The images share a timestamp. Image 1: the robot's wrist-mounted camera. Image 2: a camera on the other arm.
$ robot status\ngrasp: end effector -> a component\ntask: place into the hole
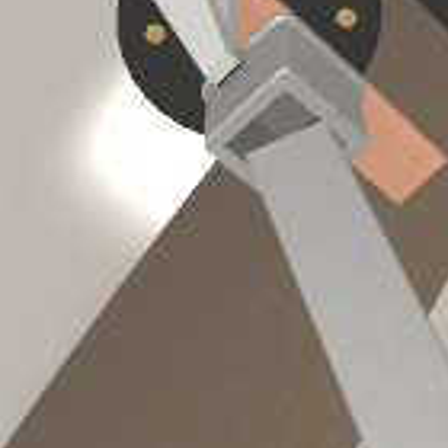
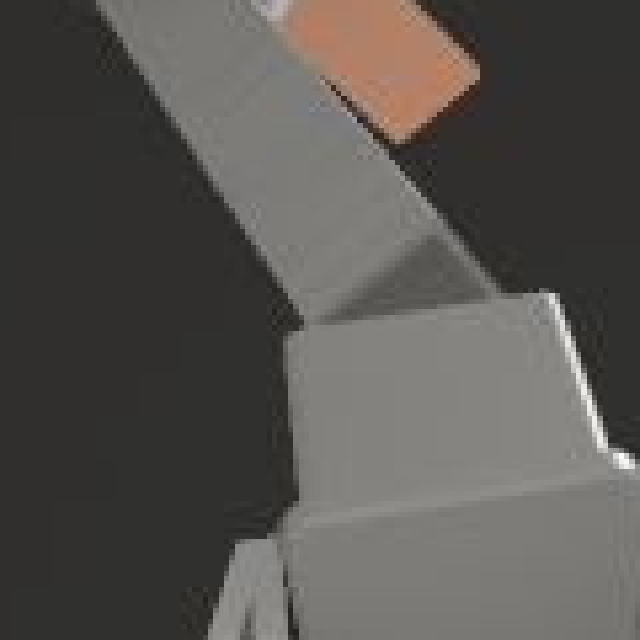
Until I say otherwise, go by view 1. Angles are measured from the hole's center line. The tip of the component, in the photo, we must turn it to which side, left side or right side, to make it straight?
right
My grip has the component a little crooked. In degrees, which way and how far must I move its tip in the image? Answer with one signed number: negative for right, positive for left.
-14.9°
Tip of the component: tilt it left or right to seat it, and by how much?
Right by 14.9°
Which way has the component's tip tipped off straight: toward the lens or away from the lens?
Toward the lens, by 10.5°.
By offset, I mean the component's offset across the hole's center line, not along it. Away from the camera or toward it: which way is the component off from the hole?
toward
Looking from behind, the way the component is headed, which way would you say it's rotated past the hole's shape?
Clockwise.
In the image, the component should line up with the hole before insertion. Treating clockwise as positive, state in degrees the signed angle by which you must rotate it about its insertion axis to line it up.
-27.3°
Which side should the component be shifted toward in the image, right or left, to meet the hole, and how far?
Left, 1.8 mm
